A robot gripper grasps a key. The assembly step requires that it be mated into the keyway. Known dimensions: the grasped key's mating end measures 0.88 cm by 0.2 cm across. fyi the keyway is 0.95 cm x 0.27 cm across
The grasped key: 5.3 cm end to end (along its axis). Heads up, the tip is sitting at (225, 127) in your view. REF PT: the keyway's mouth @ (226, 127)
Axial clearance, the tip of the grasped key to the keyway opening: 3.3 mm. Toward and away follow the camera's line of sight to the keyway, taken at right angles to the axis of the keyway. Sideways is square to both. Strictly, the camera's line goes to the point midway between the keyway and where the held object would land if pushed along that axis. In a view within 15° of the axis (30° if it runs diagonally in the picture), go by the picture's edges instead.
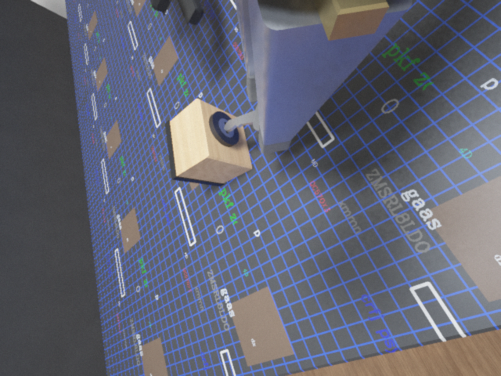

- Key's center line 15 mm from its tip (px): (240, 122)
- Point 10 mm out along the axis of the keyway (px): (236, 121)
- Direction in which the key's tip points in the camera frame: [-0.73, 0.08, 0.67]
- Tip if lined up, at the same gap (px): (229, 125)
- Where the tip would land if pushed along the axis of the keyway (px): (222, 129)
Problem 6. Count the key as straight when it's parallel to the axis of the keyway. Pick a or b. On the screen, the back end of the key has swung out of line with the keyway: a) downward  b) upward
a
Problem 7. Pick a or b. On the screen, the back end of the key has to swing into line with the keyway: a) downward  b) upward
b
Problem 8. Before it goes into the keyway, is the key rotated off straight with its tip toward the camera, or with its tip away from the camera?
It's rotated with its tip away from the camera.
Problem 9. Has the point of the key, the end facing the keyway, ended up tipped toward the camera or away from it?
Away from it
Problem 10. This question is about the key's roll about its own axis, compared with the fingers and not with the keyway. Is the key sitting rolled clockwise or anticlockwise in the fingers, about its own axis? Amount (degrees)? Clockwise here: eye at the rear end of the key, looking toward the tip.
Can't tell exactly from this view: probably between 29 degrees clockwise and 6 degrees anticlockwise. I'd look again from closer, or from another side.
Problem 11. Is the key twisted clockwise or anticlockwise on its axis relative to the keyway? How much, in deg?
Hard to tell from this view: probably between 32 degrees clockwise and 4 degrees anticlockwise. I'd look again from closer, or from another side.
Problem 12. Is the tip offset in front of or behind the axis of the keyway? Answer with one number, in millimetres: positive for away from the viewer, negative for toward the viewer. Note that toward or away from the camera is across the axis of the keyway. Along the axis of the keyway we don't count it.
-6.1
